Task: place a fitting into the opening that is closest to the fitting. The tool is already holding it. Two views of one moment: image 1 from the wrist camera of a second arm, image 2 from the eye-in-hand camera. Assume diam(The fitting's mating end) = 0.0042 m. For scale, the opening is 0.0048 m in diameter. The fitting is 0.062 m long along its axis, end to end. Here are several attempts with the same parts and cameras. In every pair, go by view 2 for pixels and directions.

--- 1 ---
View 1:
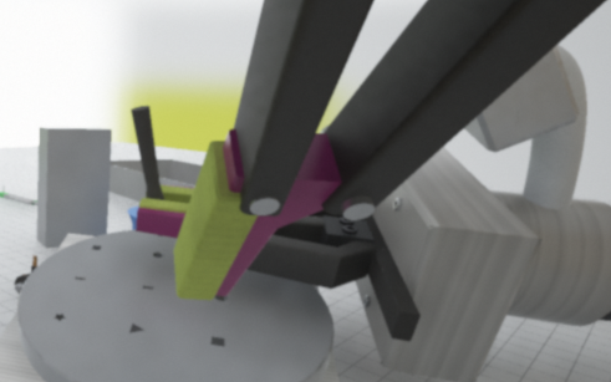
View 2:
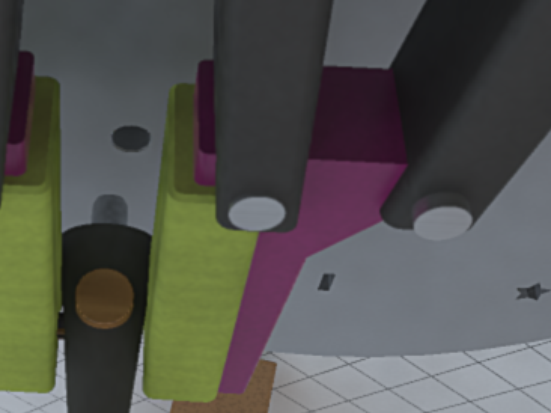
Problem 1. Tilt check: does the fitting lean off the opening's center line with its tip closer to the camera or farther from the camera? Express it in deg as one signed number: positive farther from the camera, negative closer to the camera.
-11
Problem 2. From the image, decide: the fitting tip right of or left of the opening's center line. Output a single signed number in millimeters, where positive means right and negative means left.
-2.1

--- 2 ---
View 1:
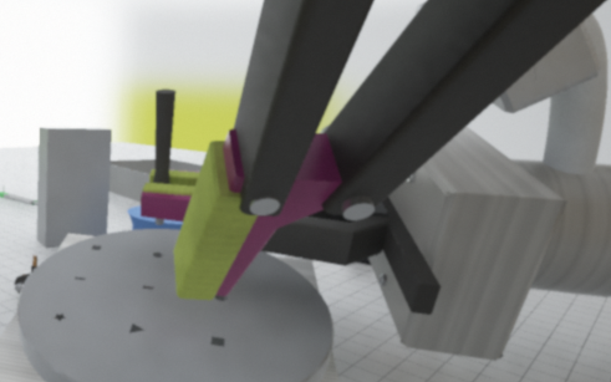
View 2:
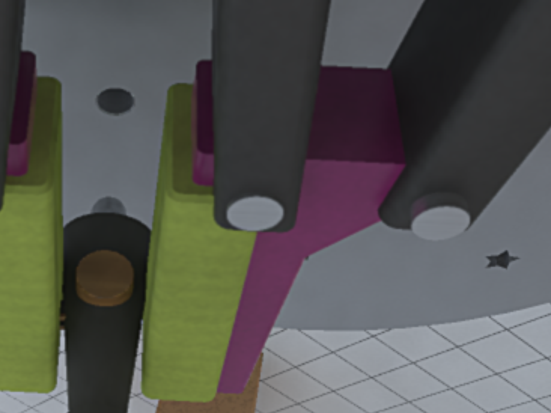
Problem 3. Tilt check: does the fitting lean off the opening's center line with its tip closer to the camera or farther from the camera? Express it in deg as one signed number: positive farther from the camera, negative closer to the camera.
0
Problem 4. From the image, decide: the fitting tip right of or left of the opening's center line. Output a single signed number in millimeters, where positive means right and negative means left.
-0.1

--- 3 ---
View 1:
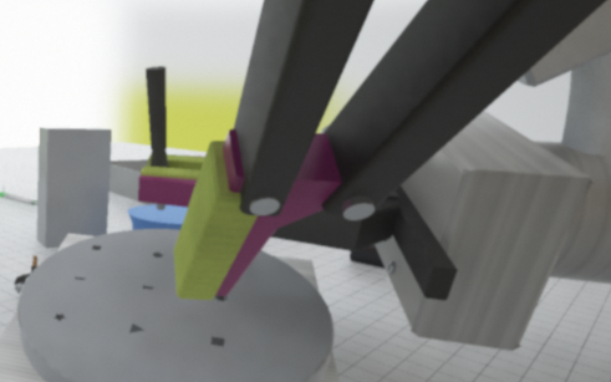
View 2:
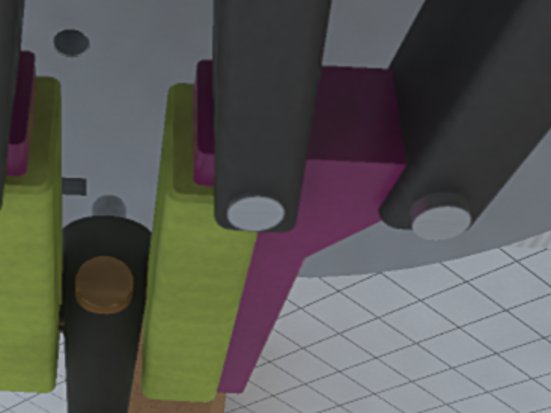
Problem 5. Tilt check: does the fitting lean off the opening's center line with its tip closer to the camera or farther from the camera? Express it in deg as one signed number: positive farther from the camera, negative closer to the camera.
-5
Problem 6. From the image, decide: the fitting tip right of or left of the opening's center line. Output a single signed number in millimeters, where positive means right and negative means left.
6.2
